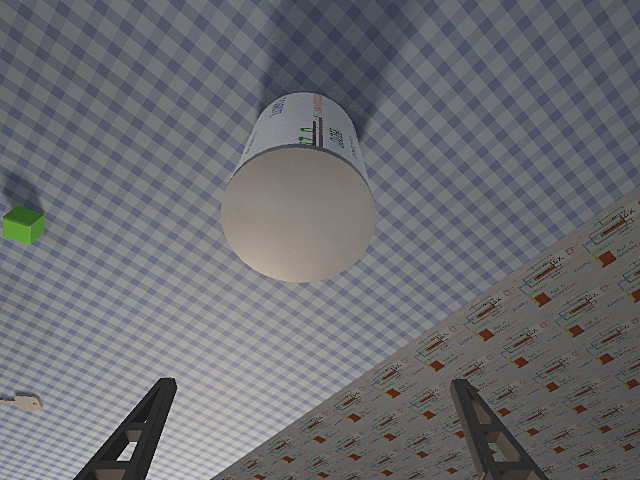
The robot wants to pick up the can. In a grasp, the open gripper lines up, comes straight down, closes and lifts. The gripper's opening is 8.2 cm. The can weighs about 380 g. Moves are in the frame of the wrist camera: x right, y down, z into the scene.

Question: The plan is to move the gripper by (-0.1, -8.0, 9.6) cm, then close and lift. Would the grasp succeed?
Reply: No.
